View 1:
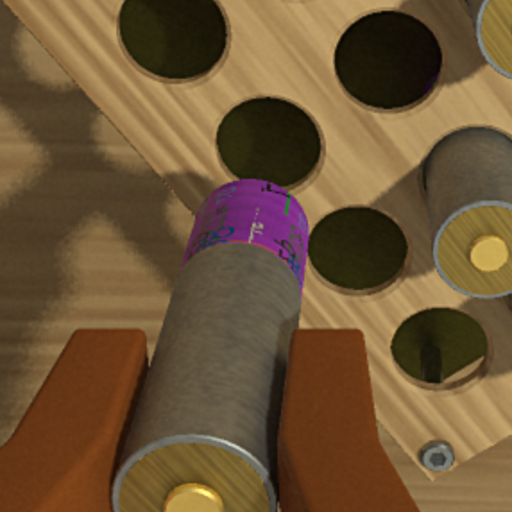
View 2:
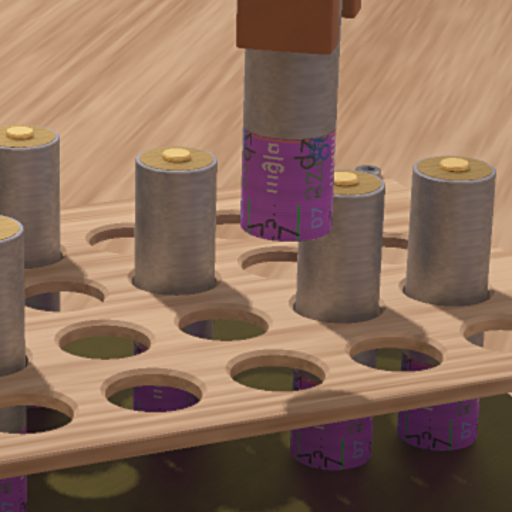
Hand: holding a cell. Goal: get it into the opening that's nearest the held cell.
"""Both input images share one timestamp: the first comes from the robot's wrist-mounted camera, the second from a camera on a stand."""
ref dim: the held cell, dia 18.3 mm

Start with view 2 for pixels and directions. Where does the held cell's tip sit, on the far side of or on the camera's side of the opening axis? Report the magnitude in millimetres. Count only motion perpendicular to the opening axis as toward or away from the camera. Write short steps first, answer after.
View 2: tip at x=285, y=227, opening at x=277, y=369
View 1: tip at x=252, y=229, opening at x=267, y=148
Let g be the gap along the axis, d the offset away from view 2's camera, and s the offset to the right in view 2
s ≈ 0.6 mm
In view 2 it looks 28.5 mm out along the axis: 0.91 g + 0.41 d = 28.5
In view 1 it looks 0.3 mm across the axis (right is positive): 0.92 d + 0.4 s = 0.3
Solving: g = 31.3 mm, d = 0.1 mm
So: far side, 0.1 mm
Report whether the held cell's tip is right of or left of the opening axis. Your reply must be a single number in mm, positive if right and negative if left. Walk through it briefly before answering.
Tip at x=285, y=227, opening at x=277, y=369
Gap along the axis ≈ 31.1 mm
Pushed straight in, it lands at x=280, y=369
Its miss has a component of 2.7 px right
Scale that way ≈ 4.9 px/mm
Offset = 2.7 / 4.9 = 0.6 mm
So: 0.6
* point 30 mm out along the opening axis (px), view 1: x=251, y=223
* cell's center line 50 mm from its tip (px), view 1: x=211, y=421
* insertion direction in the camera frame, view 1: [0.00, -0.40, 0.92]
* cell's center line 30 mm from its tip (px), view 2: x=291, y=82
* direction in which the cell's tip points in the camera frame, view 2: [-0.01, 0.93, 0.36]
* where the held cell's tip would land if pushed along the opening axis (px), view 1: x=268, y=151
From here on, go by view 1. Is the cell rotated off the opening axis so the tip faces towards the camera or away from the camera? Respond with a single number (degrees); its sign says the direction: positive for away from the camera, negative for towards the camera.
0
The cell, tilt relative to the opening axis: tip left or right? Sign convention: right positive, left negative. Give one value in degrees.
0
